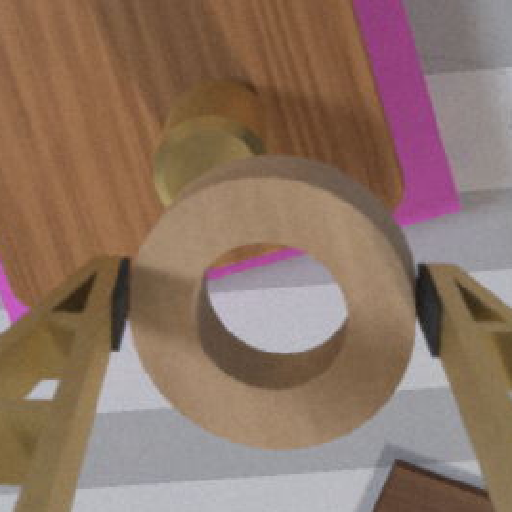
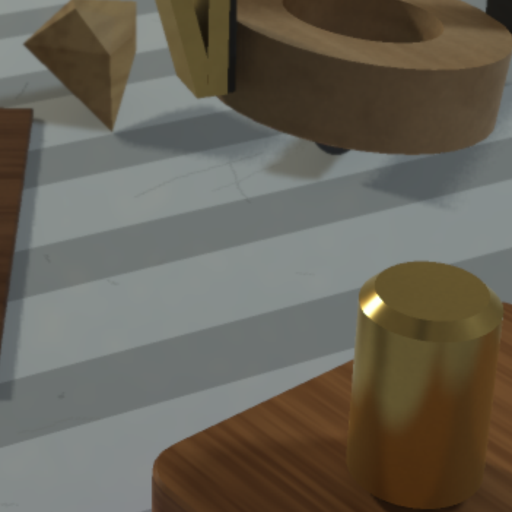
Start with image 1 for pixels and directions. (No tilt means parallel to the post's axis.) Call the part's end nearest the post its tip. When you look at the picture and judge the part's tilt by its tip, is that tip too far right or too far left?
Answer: The tip is too far right.
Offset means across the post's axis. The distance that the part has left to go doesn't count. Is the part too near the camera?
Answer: No
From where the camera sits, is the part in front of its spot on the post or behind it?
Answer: behind
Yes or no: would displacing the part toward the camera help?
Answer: Yes
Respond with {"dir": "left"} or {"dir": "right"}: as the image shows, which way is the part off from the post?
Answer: {"dir": "right"}
